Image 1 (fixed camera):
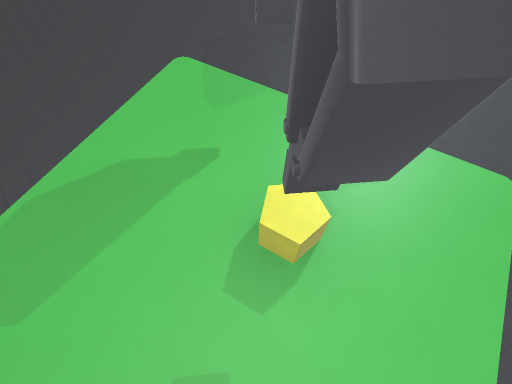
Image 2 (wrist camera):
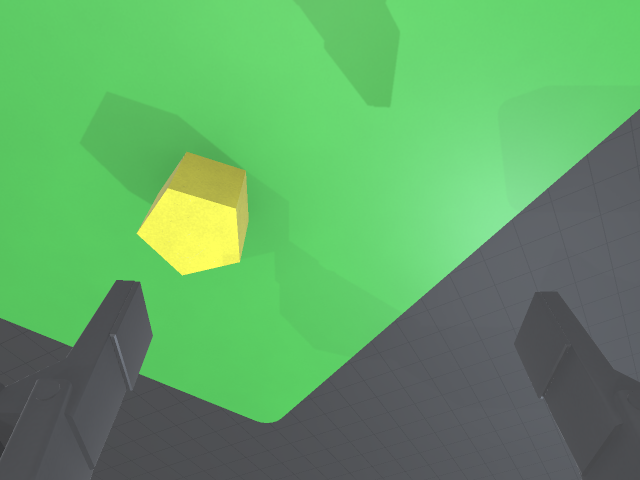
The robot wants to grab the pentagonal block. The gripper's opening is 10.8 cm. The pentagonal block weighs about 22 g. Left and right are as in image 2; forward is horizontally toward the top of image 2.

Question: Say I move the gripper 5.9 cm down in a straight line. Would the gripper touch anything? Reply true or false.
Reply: true
